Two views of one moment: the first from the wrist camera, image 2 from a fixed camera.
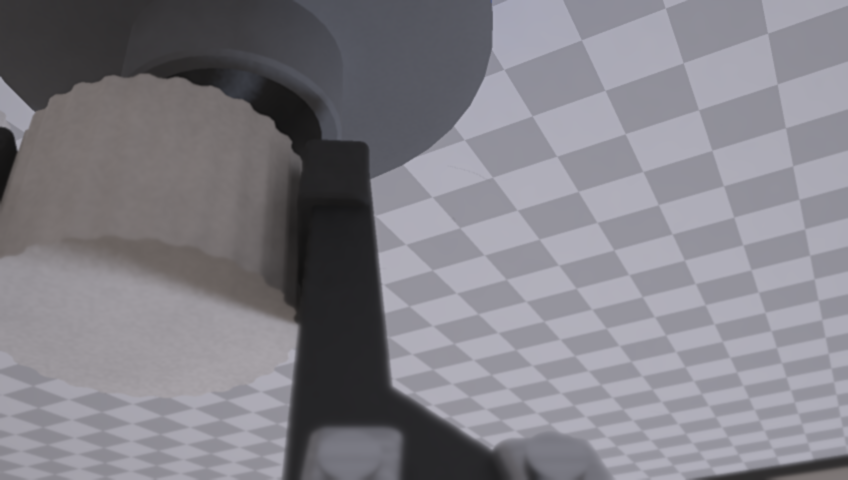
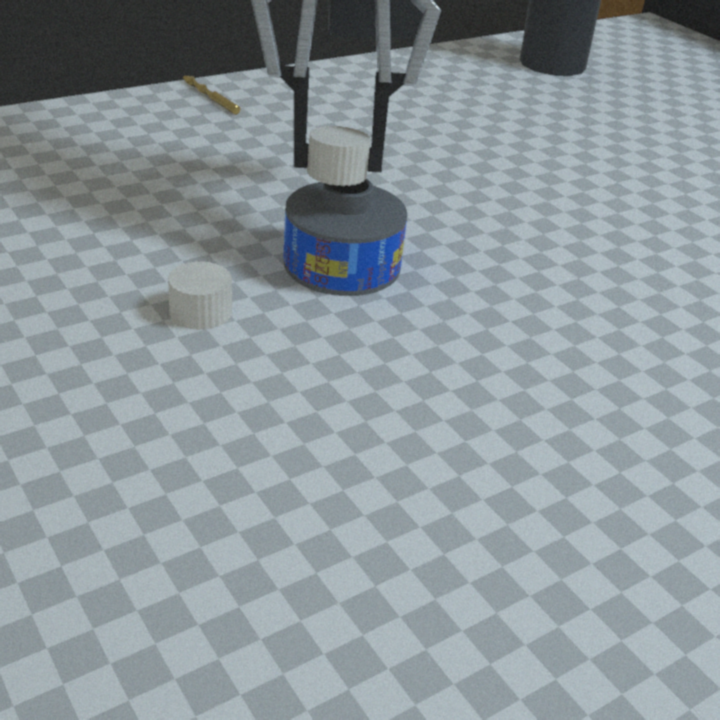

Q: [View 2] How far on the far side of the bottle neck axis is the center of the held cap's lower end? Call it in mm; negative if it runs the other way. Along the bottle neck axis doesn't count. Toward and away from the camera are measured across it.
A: -1
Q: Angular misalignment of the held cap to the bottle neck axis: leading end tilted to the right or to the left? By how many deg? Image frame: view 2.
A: 1° left
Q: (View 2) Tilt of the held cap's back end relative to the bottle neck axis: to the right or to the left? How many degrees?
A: 1° right
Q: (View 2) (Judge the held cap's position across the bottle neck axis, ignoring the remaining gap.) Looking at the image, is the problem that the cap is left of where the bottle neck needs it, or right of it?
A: It's left of it.
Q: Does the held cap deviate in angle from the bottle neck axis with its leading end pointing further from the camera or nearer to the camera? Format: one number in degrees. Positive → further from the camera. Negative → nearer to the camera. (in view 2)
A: -5
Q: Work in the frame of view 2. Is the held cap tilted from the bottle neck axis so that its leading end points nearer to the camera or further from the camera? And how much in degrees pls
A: 5° nearer
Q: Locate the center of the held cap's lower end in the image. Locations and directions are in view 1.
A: (169, 177)
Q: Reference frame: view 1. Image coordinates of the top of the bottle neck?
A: (230, 132)
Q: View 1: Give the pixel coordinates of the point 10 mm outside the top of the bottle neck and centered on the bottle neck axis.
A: (223, 190)
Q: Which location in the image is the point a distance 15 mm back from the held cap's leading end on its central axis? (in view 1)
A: (153, 267)
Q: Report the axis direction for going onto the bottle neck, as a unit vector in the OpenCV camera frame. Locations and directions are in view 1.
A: [-0.04, -0.85, 0.53]
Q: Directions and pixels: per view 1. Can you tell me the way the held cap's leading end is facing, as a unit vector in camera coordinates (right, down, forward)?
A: [-0.07, -0.80, 0.60]
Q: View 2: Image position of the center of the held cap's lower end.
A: (336, 173)
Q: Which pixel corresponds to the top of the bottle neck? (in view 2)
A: (348, 184)
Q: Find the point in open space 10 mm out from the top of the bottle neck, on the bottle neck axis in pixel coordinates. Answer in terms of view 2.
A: (349, 169)
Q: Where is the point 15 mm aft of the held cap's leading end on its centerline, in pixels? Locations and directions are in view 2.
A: (338, 150)
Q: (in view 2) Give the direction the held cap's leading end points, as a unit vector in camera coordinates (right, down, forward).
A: [-0.10, 0.84, 0.53]
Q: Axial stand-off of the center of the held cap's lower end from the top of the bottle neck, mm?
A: 7 mm
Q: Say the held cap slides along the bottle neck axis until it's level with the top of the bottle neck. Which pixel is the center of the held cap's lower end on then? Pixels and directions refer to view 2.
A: (336, 184)
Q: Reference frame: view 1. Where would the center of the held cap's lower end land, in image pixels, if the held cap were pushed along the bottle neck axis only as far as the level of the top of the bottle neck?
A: (175, 136)
